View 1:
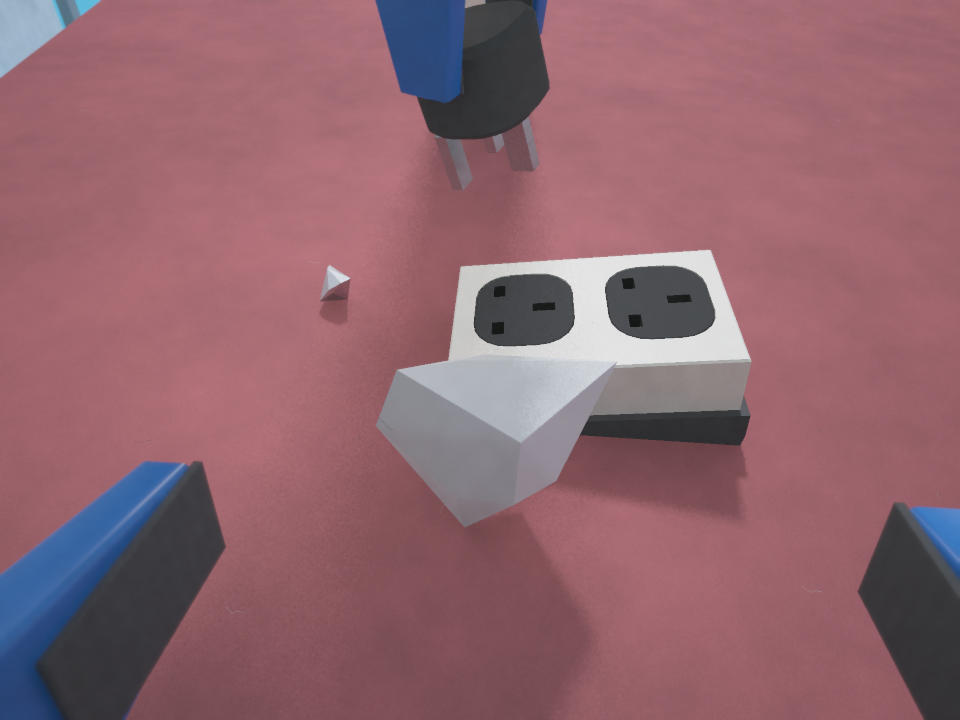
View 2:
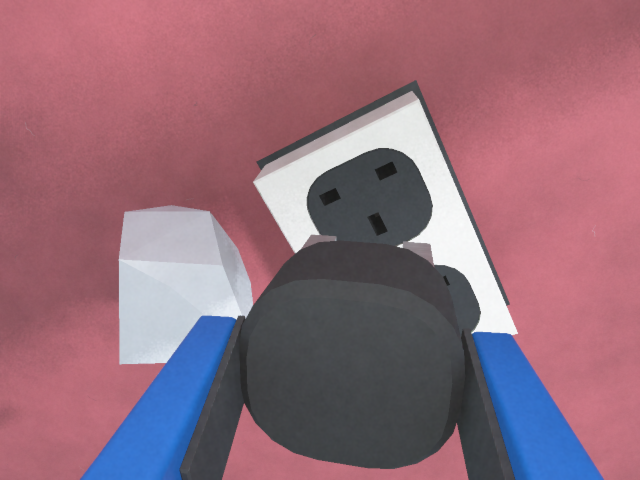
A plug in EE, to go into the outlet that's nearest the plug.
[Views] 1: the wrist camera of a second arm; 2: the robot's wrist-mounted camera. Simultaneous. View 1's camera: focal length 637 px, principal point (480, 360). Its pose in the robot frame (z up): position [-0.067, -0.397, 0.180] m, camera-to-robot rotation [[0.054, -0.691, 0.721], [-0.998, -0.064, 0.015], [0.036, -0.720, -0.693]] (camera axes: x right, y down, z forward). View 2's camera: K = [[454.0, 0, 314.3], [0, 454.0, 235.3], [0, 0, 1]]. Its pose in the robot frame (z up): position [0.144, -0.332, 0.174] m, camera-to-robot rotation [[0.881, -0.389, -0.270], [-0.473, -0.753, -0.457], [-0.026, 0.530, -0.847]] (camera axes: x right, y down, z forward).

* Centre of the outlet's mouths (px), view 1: (523, 307)
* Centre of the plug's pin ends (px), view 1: (505, 167)
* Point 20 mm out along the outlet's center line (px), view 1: (519, 264)
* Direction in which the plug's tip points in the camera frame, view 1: [0.27, 0.69, 0.67]
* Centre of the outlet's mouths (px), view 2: (368, 206)
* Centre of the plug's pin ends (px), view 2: (367, 282)
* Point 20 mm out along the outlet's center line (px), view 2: (369, 228)
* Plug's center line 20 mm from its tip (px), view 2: (358, 320)
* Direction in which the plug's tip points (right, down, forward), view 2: [0.19, -0.28, 0.94]
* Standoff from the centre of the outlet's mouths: 57.3 mm
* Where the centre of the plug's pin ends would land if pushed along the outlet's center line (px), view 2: (366, 203)
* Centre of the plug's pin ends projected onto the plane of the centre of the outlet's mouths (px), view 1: (519, 308)
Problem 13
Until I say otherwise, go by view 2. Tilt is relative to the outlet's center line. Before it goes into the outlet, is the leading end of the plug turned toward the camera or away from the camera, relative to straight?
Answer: away
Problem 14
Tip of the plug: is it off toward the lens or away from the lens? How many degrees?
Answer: Away from the lens, 7.7°
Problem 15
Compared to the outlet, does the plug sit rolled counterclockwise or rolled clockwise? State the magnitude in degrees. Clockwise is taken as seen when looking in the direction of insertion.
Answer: Clockwise, 27.9°
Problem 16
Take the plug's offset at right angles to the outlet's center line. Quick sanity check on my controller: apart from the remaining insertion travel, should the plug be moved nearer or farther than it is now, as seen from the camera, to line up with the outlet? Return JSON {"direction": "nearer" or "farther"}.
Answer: {"direction": "farther"}
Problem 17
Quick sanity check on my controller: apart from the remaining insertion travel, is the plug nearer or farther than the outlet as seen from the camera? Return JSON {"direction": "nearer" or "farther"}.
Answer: {"direction": "nearer"}
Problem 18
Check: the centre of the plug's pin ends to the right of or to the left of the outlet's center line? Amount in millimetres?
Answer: Left, 1.0 mm
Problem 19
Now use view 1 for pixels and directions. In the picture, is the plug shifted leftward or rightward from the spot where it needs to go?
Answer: It's shifted leftward.
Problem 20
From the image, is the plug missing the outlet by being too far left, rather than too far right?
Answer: Yes
